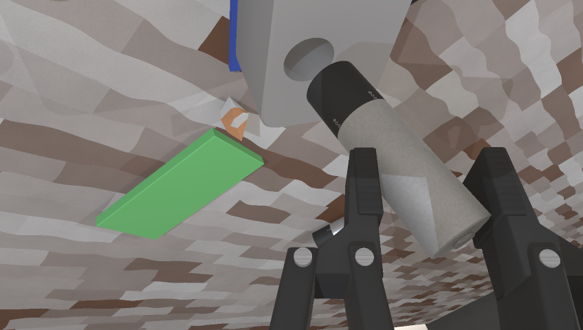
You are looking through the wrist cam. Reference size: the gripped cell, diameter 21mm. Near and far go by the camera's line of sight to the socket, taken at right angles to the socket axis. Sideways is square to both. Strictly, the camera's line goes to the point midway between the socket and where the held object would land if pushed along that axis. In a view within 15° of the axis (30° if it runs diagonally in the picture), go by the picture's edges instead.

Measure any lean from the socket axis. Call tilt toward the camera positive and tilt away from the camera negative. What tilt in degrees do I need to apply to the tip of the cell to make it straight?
-6°
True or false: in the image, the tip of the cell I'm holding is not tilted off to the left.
False
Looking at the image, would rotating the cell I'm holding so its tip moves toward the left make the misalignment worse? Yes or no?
Yes
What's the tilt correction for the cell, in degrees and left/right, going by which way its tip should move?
9° right
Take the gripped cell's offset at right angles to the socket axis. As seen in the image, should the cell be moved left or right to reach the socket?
Left
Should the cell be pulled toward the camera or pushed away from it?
pushed
